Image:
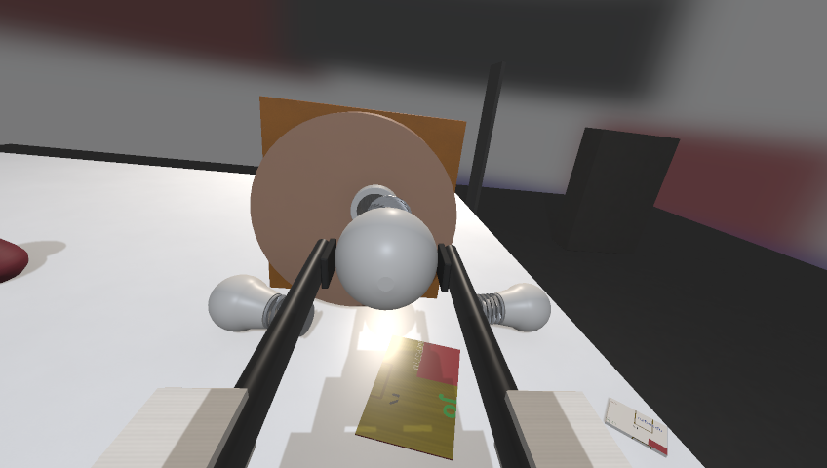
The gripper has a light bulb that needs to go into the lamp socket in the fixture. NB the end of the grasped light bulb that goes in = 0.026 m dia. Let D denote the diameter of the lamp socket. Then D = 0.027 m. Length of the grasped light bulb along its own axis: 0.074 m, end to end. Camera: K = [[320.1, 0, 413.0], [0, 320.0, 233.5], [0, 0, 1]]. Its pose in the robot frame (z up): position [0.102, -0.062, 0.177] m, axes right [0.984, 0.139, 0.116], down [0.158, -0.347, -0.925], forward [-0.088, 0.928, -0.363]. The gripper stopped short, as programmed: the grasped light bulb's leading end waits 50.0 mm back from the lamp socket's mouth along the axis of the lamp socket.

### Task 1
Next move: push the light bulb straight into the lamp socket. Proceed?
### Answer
No. Move the light bulb 0.0089 m to the left and 0.0145 m further from the camera. Then guide it straight in.
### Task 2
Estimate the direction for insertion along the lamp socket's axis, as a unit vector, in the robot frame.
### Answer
[-0.20, 0.98, 0.00]
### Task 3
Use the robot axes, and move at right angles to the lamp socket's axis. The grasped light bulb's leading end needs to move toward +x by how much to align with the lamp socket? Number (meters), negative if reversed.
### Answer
-0.0092
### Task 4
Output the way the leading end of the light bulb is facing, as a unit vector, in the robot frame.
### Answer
[-0.20, 0.98, 0.00]
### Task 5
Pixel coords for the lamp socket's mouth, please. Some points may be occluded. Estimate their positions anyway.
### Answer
(375, 211)
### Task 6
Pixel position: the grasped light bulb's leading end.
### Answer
(389, 216)
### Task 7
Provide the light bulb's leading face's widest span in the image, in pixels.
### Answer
42
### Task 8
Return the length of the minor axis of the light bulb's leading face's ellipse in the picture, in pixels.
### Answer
39
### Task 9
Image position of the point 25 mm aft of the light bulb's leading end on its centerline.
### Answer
(388, 233)
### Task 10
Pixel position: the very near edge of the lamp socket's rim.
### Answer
(377, 193)
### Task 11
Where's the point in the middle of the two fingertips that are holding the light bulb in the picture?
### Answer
(387, 253)
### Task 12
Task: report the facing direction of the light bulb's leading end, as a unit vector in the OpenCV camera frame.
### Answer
[-0.06, -0.37, 0.93]
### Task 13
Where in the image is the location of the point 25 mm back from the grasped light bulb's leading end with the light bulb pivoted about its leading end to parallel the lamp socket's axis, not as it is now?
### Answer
(388, 233)
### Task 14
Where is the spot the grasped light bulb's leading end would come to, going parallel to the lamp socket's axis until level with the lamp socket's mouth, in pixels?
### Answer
(390, 194)
